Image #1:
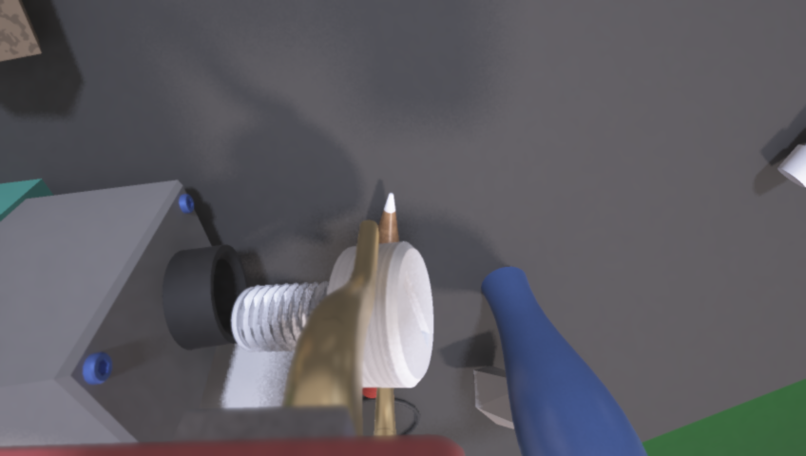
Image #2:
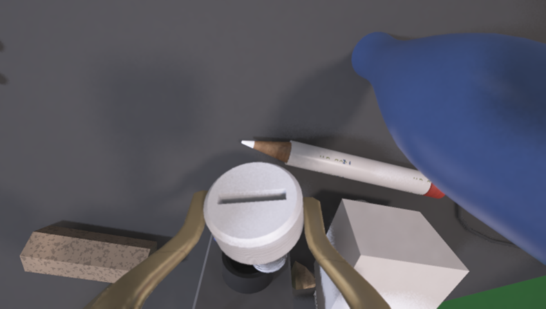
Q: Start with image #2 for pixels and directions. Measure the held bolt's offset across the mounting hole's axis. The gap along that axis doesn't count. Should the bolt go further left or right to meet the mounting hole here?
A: left

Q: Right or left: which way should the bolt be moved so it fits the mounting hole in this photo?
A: left

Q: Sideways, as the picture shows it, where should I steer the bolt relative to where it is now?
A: Further left

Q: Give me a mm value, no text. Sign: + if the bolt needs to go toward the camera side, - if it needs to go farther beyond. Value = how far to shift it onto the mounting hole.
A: -1.7

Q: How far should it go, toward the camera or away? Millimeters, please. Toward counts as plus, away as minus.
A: -1.7 mm

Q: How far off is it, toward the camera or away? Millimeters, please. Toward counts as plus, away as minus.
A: +1.7 mm

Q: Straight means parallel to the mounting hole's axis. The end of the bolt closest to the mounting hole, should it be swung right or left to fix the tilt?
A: It should be swung left.

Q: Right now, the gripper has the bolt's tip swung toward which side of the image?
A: Right

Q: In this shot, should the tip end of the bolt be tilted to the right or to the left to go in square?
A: It should be tilted to the left.

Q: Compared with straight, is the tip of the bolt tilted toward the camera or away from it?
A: The tip is tilted 17.5° away from the camera.
